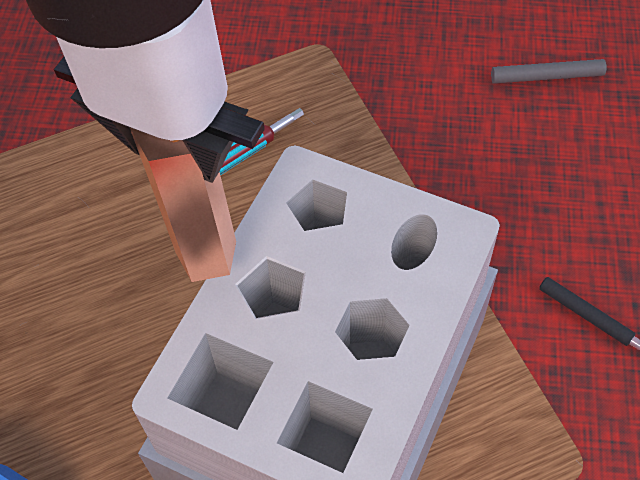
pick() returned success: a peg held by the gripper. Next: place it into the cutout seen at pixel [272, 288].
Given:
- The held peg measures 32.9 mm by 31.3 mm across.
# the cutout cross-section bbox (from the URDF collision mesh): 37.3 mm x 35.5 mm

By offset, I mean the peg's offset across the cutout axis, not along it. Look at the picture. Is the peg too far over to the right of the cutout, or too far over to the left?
left

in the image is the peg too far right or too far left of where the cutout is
too far left

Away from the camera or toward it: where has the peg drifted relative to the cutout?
Away from it

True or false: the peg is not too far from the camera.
False

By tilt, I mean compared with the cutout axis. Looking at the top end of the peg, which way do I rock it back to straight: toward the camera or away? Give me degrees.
Away from the camera, 2°
